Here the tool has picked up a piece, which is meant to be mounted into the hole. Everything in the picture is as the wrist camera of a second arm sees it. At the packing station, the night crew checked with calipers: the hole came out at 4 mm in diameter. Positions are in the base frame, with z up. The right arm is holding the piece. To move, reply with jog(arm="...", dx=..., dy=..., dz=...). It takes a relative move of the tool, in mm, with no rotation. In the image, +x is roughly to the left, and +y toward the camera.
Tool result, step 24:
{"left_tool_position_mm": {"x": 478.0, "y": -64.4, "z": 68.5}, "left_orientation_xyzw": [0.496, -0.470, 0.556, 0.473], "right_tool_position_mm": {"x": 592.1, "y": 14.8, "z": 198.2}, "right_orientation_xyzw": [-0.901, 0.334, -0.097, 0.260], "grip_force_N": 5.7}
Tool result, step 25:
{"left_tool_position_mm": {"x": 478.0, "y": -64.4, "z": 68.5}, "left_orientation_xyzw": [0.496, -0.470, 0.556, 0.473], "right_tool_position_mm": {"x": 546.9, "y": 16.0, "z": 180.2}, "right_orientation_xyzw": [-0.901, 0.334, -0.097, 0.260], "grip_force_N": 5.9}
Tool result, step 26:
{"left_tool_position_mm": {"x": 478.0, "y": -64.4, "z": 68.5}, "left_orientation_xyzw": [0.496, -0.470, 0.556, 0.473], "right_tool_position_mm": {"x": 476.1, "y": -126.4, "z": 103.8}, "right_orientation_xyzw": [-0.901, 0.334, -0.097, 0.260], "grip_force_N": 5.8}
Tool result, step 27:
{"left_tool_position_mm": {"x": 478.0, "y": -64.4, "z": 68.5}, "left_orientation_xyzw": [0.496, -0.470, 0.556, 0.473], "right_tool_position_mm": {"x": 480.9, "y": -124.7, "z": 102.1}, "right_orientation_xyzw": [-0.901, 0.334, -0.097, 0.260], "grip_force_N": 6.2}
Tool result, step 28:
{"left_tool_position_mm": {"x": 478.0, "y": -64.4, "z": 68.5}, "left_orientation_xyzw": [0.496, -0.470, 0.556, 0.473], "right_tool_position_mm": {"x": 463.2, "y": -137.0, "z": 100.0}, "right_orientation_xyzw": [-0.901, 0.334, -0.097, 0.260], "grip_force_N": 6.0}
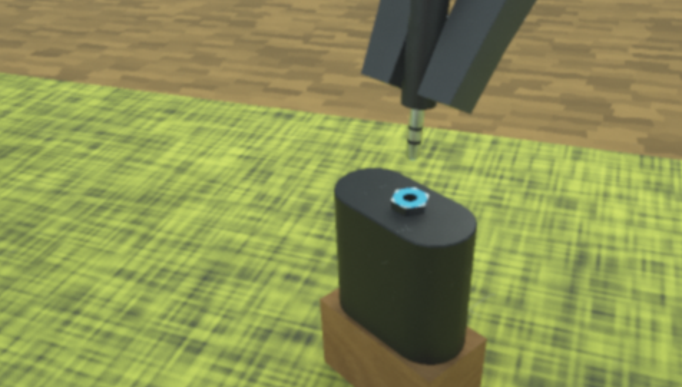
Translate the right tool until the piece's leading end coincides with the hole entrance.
jog(arm="right", dx=0.2, dy=0.0, dz=-11.6)
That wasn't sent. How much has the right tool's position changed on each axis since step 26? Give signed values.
{"x": -12.9, "y": -10.6, "z": -3.8}
